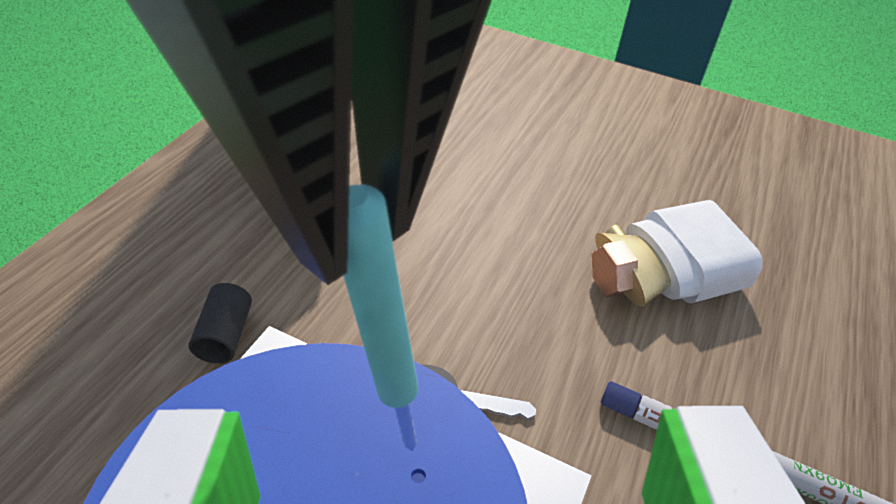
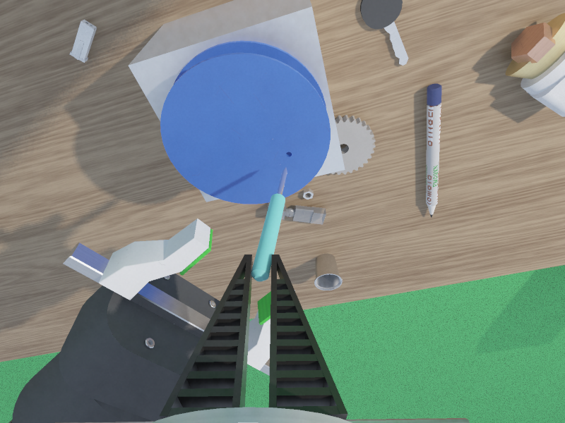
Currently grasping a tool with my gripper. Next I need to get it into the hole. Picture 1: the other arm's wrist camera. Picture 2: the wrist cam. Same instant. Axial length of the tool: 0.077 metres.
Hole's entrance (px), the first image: (418, 475)
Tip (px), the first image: (412, 450)
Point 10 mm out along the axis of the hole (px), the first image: (419, 454)
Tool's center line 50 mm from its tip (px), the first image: (381, 321)
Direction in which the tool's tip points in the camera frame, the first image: [0.04, 0.61, 0.79]
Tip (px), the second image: (285, 167)
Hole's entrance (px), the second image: (288, 154)
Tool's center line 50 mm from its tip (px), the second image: (270, 230)
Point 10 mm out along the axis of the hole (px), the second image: (289, 164)
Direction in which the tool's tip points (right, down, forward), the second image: [0.14, -0.66, 0.74]
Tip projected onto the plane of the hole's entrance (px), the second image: (285, 153)
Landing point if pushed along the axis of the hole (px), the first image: (410, 480)
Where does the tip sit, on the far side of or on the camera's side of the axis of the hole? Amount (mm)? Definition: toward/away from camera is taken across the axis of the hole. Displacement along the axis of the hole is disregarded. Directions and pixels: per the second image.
Camera's side, 1 mm
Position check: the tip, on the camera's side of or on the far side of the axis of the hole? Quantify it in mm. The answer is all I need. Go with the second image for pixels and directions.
Camera's side, 1 mm
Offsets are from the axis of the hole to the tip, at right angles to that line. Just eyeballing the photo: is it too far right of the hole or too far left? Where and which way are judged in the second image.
It's too far left.
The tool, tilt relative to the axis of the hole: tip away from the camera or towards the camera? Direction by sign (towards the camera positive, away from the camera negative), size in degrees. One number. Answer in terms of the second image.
-1
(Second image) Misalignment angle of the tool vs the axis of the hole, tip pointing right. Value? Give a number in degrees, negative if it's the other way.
9
